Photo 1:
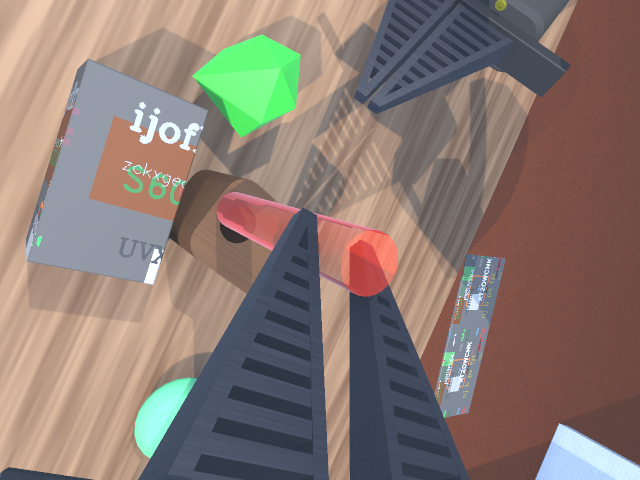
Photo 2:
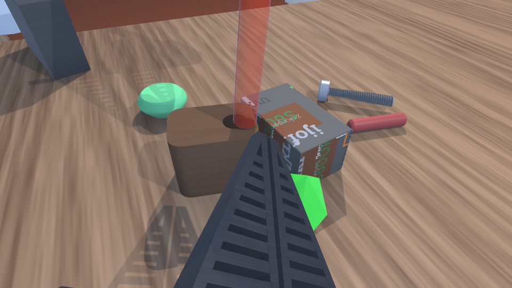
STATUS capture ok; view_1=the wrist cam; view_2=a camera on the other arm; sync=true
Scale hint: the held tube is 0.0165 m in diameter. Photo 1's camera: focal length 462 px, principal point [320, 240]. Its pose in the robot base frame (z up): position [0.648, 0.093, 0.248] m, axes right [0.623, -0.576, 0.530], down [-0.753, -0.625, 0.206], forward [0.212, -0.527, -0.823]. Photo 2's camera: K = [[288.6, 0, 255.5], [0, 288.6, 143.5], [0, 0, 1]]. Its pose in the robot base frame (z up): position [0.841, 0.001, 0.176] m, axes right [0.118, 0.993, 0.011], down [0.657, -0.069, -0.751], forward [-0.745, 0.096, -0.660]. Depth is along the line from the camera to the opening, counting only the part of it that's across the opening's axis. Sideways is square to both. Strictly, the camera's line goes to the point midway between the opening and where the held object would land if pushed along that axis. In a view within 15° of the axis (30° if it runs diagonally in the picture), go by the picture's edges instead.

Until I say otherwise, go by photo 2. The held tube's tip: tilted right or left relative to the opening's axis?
left
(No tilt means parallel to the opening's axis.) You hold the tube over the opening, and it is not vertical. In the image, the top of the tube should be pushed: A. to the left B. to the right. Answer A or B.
A
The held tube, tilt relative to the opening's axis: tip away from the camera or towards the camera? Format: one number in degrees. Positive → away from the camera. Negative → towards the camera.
-2
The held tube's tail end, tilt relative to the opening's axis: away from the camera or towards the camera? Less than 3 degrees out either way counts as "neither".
neither
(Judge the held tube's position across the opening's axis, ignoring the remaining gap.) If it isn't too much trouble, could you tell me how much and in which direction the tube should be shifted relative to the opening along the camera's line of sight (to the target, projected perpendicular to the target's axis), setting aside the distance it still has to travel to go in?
2.8 mm away from the camera
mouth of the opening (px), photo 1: [238, 224]
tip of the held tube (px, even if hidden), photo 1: [233, 210]
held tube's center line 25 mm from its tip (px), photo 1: [252, 217]
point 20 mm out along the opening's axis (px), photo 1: [256, 232]
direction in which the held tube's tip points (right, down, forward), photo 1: [-0.46, -0.17, 0.87]
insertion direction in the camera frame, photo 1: [-0.53, -0.21, 0.82]
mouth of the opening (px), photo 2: [235, 121]
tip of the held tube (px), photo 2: [244, 122]
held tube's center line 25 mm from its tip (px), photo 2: [247, 90]
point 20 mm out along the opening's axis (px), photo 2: [233, 97]
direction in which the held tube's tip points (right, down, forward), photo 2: [-0.10, 0.77, 0.63]
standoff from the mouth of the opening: 0.8 mm
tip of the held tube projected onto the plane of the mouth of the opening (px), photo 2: [244, 123]
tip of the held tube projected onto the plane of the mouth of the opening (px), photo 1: [233, 209]
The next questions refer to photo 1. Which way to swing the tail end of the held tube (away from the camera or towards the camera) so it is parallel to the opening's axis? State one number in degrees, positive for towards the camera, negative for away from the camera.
-5
